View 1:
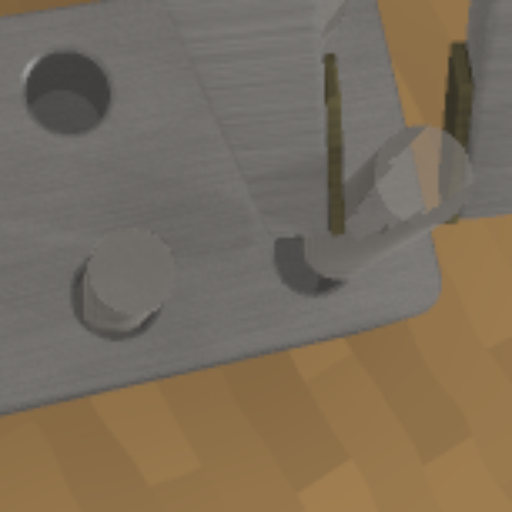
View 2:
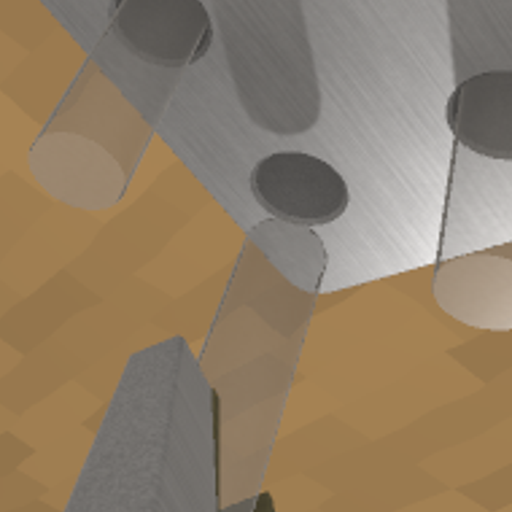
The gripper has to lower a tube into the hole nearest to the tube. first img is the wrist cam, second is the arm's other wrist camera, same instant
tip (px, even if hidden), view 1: [336, 243]
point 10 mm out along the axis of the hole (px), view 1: [330, 242]
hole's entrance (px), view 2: [298, 189]
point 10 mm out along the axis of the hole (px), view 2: [280, 247]
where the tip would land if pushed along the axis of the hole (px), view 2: [302, 196]
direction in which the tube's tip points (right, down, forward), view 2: [0.29, -0.55, 0.78]
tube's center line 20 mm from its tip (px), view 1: [367, 219]
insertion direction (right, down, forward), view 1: [-0.24, 0.03, 0.97]
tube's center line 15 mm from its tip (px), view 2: [254, 341]
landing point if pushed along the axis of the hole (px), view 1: [321, 252]
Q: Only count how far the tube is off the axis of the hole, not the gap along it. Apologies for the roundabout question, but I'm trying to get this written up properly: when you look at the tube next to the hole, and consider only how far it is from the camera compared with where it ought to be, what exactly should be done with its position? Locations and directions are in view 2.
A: Move it closer to the camera
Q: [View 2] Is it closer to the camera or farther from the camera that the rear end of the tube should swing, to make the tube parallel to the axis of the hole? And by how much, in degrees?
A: 2.3 degrees farther
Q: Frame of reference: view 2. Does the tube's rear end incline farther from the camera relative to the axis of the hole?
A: no
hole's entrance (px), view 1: [314, 252]
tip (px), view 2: [287, 246]
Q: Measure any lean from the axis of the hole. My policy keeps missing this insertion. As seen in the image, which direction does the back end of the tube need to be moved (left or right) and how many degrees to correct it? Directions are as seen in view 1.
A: Right, 2.9 degrees
